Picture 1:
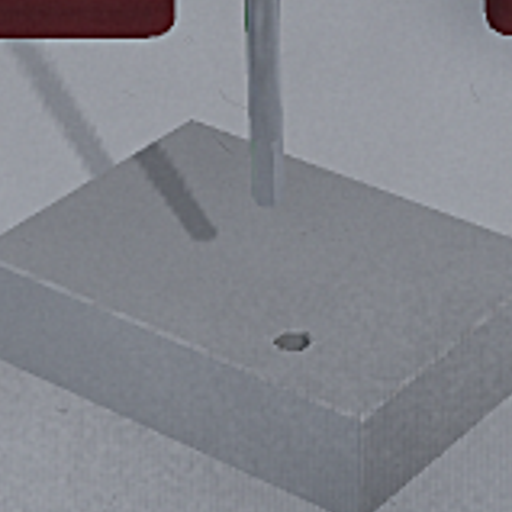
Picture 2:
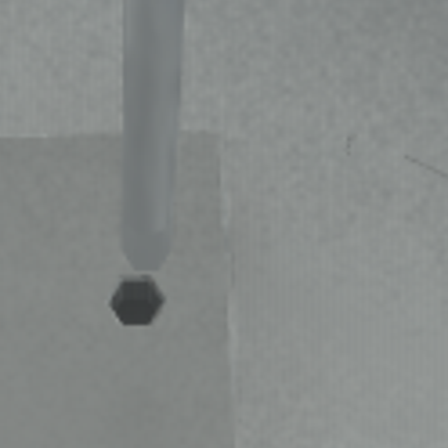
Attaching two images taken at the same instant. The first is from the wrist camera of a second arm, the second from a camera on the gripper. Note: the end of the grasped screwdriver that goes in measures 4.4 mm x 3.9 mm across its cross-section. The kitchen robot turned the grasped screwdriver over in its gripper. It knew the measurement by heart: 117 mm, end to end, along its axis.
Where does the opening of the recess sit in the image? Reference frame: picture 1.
(292, 339)

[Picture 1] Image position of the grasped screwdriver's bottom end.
(268, 201)

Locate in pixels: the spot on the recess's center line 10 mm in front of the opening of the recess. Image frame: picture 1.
(292, 278)

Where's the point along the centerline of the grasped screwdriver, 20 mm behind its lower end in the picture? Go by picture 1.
(264, 65)

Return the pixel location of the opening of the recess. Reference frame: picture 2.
(135, 301)

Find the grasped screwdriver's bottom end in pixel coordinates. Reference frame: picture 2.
(146, 250)

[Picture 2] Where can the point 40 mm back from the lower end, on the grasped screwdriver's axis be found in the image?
(152, 60)

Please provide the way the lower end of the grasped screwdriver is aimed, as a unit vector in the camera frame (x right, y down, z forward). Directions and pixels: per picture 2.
[0.00, 0.49, 0.87]

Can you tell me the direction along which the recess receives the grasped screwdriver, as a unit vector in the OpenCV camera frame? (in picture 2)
[0.00, 0.52, 0.86]

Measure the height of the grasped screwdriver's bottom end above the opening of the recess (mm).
21 mm

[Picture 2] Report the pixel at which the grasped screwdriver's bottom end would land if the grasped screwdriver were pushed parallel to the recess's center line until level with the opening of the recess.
(144, 335)

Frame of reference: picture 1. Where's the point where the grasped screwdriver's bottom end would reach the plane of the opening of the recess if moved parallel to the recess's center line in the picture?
(268, 333)

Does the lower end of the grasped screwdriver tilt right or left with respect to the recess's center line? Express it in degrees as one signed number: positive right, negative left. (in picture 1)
2

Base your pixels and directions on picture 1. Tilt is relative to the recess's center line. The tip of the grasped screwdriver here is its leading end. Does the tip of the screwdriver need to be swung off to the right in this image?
No.

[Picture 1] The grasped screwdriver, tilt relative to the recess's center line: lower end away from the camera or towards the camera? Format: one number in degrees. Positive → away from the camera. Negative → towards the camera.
-1

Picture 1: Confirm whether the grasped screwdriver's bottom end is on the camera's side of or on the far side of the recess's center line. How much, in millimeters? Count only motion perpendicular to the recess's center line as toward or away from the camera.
Far side, 1 mm

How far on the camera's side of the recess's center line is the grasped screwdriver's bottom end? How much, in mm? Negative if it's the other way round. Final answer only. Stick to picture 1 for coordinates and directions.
-1

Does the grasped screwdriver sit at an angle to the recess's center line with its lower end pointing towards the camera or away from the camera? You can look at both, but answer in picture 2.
Away

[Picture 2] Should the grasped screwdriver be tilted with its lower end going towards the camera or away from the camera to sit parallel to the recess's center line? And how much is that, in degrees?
Towards, 2°

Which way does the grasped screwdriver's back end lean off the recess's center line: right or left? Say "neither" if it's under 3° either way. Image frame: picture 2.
neither

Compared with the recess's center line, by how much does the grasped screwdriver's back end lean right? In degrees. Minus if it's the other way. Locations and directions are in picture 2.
0
